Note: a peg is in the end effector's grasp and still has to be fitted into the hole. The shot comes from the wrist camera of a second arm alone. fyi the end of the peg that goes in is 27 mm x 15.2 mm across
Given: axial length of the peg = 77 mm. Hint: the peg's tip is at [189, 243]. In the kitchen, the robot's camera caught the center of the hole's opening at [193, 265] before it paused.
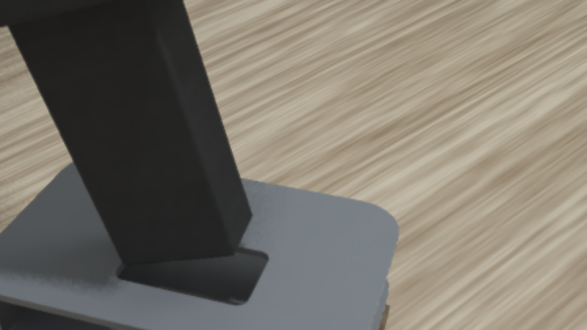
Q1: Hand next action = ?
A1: Tilt the peg's back end 15° right and 8° towards the camera, pivoting on its tip. Twist it 4° clockwise, as seen from its back end. Move the peg 3 mm towards the camera. Then slide it straight in.
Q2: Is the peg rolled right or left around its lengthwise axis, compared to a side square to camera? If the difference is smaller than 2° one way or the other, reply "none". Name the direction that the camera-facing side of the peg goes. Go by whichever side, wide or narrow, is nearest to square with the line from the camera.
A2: left
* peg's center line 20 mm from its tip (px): [156, 161]
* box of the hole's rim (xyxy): [110, 227, 272, 307]
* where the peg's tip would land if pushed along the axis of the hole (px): [190, 258]
